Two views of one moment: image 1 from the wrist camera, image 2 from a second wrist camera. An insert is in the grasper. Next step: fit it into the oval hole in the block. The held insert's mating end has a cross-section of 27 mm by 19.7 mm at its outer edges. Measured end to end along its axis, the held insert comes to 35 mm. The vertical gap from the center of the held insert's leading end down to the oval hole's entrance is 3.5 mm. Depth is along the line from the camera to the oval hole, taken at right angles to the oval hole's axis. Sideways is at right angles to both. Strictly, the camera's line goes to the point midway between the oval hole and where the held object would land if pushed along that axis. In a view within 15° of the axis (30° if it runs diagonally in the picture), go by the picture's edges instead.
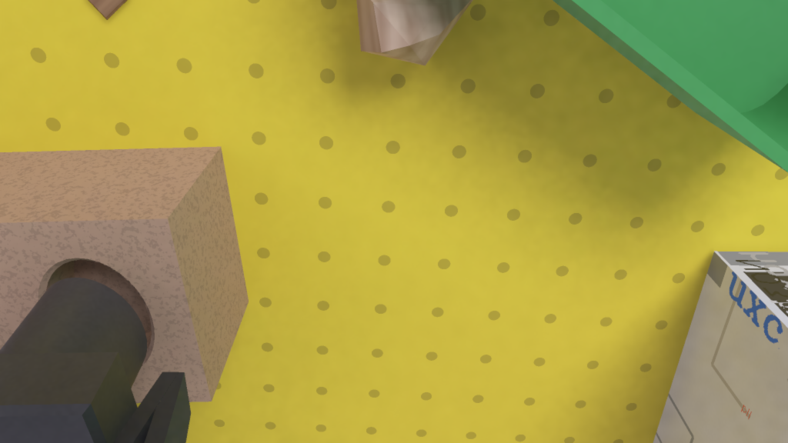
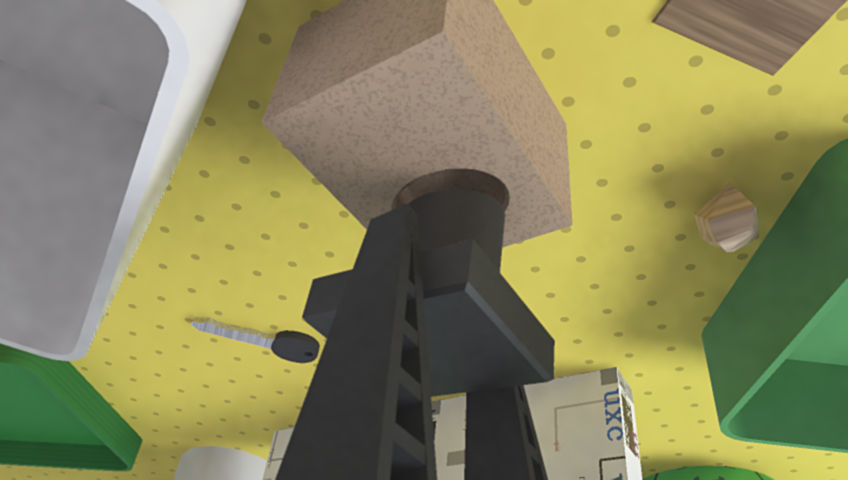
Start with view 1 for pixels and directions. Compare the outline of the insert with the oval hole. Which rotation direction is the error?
Clockwise
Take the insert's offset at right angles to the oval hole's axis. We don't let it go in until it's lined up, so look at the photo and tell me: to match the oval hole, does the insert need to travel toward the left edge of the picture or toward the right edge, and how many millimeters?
Toward the left edge, 0.9 mm
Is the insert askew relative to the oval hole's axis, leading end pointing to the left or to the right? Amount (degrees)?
3.3° left
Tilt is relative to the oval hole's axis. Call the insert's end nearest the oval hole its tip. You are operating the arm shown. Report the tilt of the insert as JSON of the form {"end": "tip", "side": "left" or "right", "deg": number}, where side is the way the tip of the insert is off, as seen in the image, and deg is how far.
{"end": "tip", "side": "left", "deg": 3.3}
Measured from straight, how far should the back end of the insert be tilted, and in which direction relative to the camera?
2.2°, toward the camera
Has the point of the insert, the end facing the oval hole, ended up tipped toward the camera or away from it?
Toward the camera
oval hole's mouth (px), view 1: (97, 320)
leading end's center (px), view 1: (94, 331)
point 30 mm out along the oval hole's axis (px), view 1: (10, 439)
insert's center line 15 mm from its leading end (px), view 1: (59, 390)
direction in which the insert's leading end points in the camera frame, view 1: [-0.02, -0.53, 0.85]
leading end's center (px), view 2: (450, 219)
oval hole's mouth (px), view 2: (449, 205)
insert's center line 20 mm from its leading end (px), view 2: (439, 290)
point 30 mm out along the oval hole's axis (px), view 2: (438, 309)
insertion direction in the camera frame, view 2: [0.10, -0.76, 0.65]
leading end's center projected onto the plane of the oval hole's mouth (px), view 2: (451, 208)
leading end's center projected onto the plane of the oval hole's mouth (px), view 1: (102, 320)
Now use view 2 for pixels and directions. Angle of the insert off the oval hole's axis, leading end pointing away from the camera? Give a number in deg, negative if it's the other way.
-3.1
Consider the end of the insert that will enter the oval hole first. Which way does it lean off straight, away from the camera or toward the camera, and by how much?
Toward the camera, 3.1°
